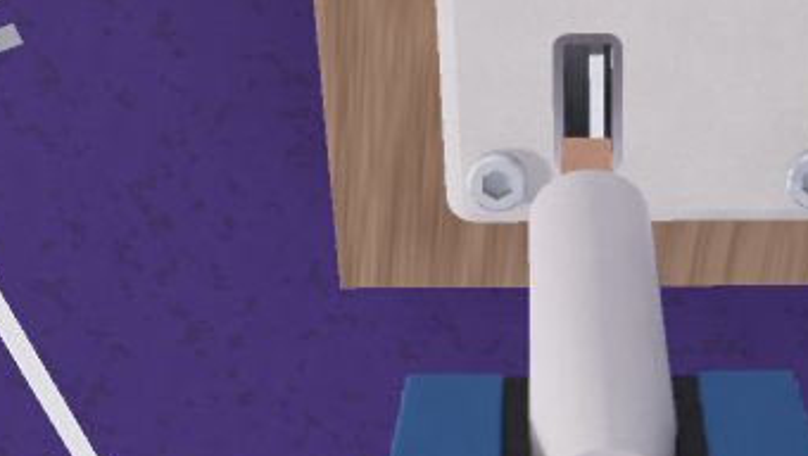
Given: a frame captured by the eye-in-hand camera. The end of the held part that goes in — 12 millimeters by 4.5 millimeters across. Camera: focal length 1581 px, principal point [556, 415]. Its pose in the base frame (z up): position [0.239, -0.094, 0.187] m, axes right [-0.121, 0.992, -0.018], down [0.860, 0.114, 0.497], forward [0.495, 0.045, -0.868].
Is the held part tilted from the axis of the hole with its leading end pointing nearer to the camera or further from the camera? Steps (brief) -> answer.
Leading end at [584, 195]
30 mm back along its center line: [596, 387]
If it were straight, that would be at [583, 344]
The difference has a component of 44.9 px further from the camera
At about 11.55 px/mm, that's 44.9 / 11.55 = 3.9 mm
Its tail end leans asin(3.9 / 30) = 7° that way, so its leading end points nearer to the camera
Answer: Nearer

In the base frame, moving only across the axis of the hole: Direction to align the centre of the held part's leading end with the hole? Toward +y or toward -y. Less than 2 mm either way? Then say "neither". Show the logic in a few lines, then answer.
Move to the right ≈ 0.3 mm, along [-0.13, 0.99, 0.00]
Move further from the camera ≈ -3.3 mm, along [0.99, 0.13, 0.00]
y: 0.3 × 0.99 + -3.3 × 0.13 = -0.1 mm
Answer: neither

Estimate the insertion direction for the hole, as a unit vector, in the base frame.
[0.00, 0.00, -1.00]

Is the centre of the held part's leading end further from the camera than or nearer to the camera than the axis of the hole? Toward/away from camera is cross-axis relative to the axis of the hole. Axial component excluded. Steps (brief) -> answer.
Leading end at [584, 195], hole at [587, 104]
Gap along the axis ≈ 15.7 mm
Pushed straight in, it lands at [584, 136]
Its miss has a component of 31.8 px further from the camera
Scale that way ≈ 9.57 px/mm
Offset = 31.8 / 9.57 = 3.3 mm
Answer: Further

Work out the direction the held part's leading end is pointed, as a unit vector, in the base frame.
[-0.12, -0.05, -0.99]

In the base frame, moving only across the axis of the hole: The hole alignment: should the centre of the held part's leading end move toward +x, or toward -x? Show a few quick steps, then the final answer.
Move to the right ≈ 0.3 mm, along [-0.13, 0.99, 0.00]
Move further from the camera ≈ -3.3 mm, along [0.99, 0.13, 0.00]
x: 0.3 × -0.13 + -3.3 × 0.99 = -3.3 mm
Answer: -x

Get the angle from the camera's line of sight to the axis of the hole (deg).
19°

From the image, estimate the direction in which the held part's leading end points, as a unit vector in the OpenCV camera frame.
[-0.02, -0.61, 0.80]

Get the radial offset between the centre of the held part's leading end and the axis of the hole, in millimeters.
3.3 mm
